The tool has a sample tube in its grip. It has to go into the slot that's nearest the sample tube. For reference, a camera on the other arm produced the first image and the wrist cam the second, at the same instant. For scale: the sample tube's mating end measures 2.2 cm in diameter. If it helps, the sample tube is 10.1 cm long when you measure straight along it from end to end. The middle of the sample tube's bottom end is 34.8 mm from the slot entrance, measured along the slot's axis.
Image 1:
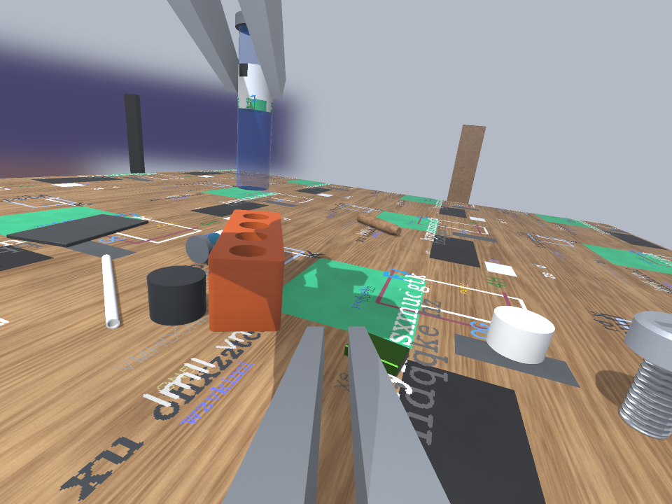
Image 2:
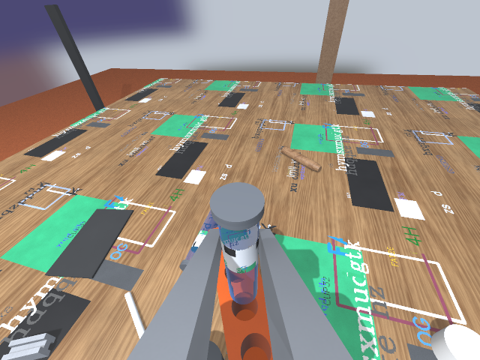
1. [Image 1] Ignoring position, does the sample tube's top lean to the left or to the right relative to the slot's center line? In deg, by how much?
0 degrees
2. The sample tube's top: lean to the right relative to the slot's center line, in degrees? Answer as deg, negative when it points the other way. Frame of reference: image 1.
0
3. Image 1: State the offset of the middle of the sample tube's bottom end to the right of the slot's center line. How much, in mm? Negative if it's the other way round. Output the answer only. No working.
0
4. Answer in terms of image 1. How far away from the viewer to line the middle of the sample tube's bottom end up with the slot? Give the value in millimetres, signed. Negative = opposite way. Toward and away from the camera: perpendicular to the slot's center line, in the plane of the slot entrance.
1
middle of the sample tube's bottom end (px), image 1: (252, 188)
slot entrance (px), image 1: (251, 236)
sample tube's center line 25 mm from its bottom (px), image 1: (254, 151)
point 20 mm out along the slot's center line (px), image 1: (252, 209)
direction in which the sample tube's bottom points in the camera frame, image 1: [-0.11, 0.95, 0.30]
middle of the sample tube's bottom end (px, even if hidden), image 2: (243, 289)
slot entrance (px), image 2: (244, 305)
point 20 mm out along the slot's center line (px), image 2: (243, 296)
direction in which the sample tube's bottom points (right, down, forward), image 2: [0.04, 0.76, 0.65]
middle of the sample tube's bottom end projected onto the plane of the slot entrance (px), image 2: (244, 306)
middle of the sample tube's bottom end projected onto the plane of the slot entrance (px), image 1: (251, 236)
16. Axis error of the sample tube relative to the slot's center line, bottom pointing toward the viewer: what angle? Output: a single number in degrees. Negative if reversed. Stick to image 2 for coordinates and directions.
0
